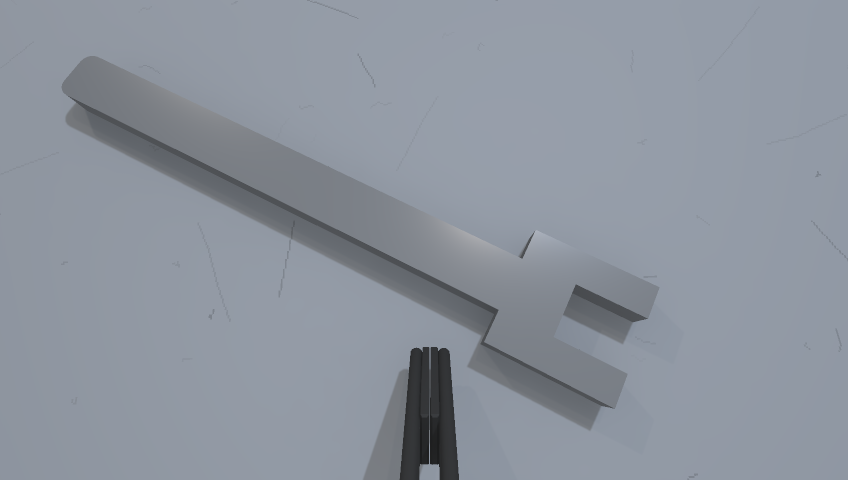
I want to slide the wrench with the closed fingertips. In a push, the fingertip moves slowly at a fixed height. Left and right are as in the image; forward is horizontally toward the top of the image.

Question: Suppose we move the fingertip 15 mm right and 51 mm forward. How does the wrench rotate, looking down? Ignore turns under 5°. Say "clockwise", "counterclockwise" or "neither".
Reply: counterclockwise

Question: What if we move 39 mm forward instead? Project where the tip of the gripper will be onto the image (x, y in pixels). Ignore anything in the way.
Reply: [429, 226]

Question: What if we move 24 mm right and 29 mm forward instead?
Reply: [514, 258]
